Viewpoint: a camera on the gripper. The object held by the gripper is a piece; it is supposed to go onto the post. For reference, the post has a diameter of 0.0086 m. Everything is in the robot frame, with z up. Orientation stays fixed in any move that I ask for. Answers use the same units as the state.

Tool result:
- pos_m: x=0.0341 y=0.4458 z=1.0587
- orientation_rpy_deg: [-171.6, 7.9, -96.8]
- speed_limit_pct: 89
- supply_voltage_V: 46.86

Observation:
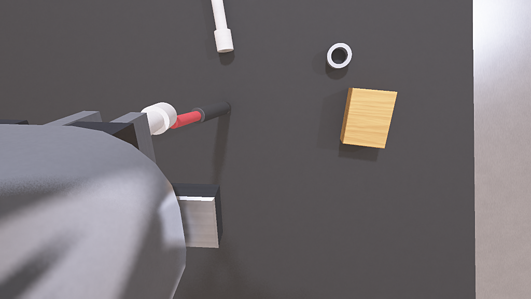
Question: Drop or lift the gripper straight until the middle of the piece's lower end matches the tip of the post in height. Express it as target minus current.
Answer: x=0.0000 y=0.0000 z=-0.0059
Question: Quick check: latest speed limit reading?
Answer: 89%
